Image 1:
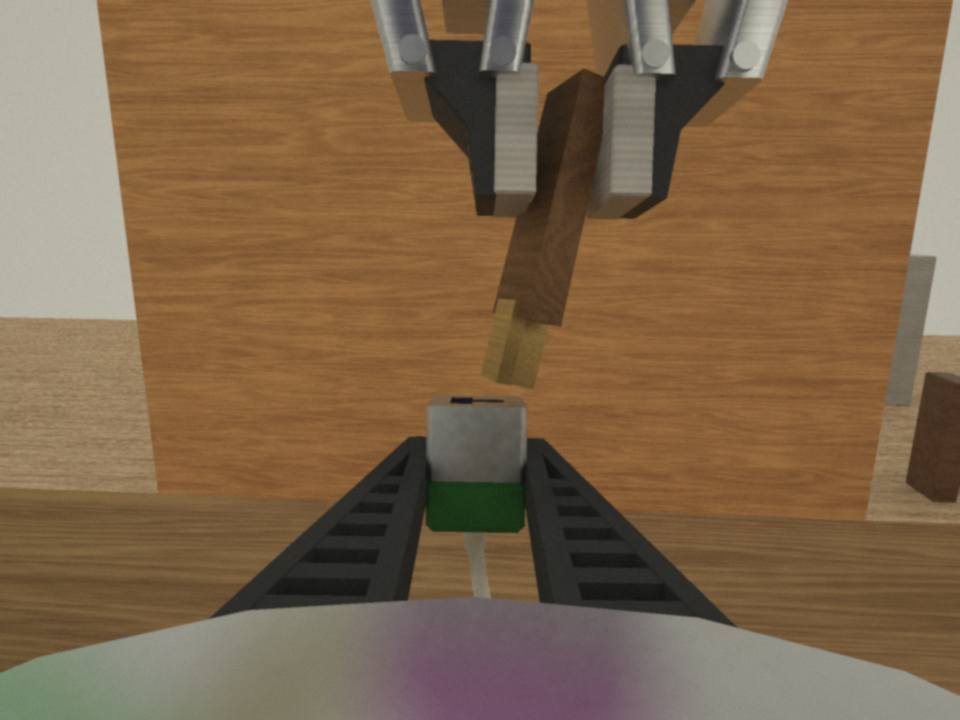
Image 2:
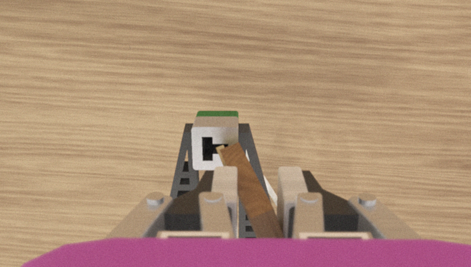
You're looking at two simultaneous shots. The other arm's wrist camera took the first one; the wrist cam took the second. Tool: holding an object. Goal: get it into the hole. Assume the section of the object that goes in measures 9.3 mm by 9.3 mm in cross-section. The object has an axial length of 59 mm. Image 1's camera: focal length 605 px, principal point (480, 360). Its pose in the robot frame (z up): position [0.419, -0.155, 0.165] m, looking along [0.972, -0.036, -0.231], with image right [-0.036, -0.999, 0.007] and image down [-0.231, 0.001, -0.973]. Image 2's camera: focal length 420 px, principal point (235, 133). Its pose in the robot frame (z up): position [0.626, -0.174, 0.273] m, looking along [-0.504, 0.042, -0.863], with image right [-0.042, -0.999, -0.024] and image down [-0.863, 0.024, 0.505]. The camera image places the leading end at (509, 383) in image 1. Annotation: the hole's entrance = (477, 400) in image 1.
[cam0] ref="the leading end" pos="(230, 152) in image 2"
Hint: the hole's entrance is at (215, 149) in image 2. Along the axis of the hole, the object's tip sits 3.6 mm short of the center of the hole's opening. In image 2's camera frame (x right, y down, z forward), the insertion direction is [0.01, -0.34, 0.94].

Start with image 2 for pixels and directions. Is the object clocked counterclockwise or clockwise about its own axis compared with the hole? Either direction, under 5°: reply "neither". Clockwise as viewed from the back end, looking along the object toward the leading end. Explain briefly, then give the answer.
Across its leading end, its midline runs from (220, 157) to (240, 148)
Matched to the hole, that would run from (219, 153) to (241, 152)
So it's rolled about 19° counterclockwise
=> Counterclockwise
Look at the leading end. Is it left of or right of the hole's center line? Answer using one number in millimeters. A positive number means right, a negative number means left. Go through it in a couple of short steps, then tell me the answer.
Leading end at (230, 152), hole at (215, 149)
Gap along the axis ≈ 3.6 mm
Pushed straight in, it lands at (230, 149)
Its miss has a component of 15.6 px right
Scale that way ≈ 2.46 px/mm
Offset = 15.6 / 2.46 = 6.3 mm
=> 6.3
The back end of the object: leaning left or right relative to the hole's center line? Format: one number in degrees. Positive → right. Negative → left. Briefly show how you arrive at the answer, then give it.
Leading end at (230, 152)
50 mm back along its center line: (262, 219)
If it were straight, that would be at (226, 220)
The difference has a component of 36.0 px right
At about 3.47 px/mm, that's 36.0 / 3.47 = 10.4 mm
Its back end leans asin(10.4 / 50) = 12° that way, so its leading end points left
=> 12
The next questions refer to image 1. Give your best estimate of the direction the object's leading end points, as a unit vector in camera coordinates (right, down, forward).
[-0.23, 0.97, 0.05]
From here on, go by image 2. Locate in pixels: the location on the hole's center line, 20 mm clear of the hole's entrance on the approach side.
(211, 169)
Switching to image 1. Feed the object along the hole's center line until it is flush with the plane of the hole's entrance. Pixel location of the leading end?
(509, 401)
